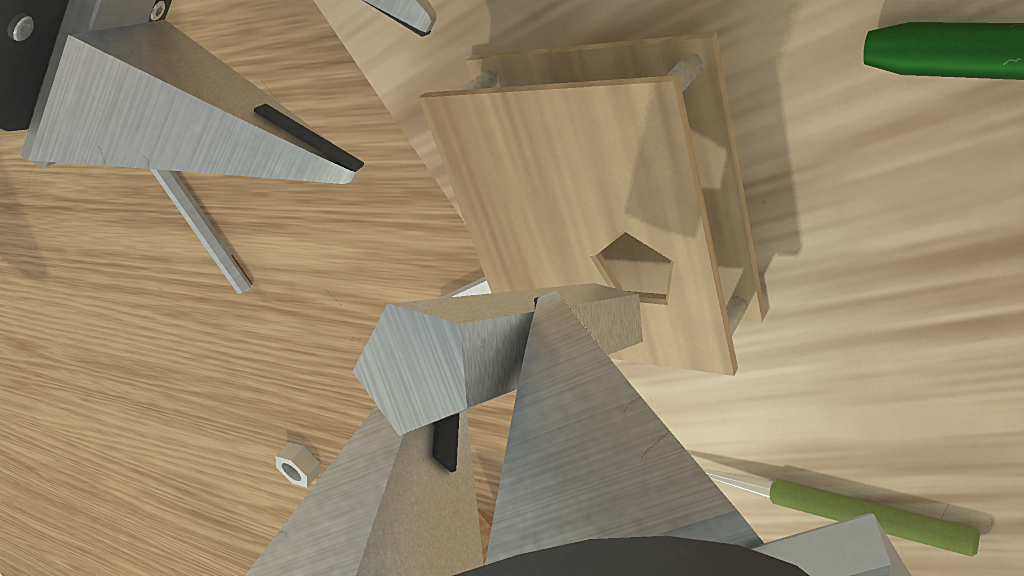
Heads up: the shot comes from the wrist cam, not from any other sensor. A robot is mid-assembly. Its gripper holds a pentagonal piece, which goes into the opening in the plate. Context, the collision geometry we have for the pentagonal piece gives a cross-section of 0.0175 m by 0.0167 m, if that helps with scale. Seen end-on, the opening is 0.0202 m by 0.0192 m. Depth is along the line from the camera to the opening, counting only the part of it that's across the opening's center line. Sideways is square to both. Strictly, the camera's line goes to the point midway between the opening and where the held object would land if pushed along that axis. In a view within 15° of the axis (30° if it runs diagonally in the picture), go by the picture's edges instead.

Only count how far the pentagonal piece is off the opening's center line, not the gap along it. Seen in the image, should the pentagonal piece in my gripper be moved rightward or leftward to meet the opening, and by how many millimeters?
Leftward, 2.0 mm
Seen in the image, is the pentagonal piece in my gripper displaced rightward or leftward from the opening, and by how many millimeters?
Rightward, 2.0 mm
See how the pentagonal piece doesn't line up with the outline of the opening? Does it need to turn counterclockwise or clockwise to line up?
clockwise
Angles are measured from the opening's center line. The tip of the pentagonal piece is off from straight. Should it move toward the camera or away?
toward
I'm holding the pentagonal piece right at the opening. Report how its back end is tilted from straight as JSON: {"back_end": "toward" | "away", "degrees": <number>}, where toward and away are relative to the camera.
{"back_end": "toward", "degrees": 36}
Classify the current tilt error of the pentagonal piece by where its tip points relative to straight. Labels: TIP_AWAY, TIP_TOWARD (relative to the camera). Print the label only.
TIP_AWAY
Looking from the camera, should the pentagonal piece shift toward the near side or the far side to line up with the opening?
Near side
